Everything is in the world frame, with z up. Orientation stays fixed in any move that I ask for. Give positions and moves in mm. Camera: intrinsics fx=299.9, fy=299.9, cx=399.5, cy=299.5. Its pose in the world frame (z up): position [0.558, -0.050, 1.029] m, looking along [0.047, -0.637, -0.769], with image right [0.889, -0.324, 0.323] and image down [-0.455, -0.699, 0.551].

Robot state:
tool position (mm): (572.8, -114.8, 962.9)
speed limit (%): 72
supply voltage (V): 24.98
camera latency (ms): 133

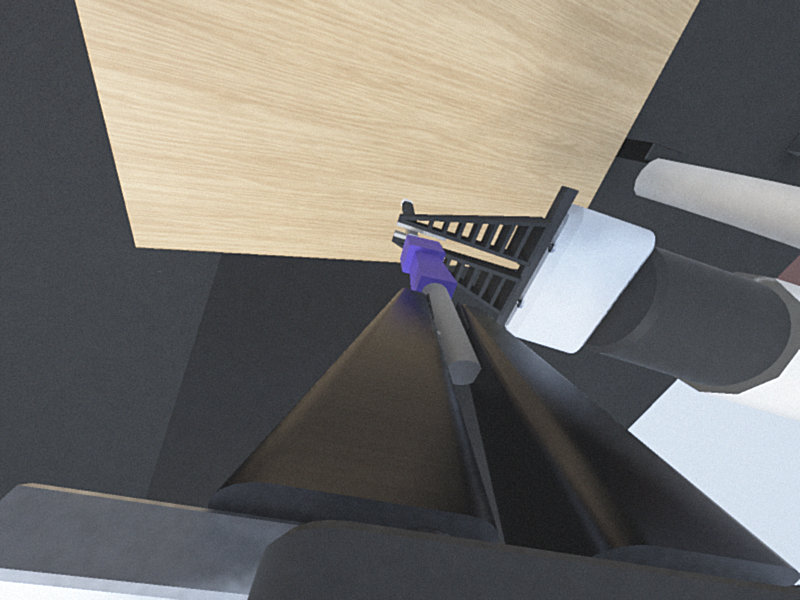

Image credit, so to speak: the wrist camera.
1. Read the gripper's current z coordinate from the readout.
962.9

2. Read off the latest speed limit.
72%

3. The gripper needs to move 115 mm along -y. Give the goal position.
(572.8, -229.8, 962.9)

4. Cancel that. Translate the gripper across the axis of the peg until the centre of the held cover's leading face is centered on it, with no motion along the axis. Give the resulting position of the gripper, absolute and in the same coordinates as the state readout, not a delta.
(570.4, -116.4, 962.6)
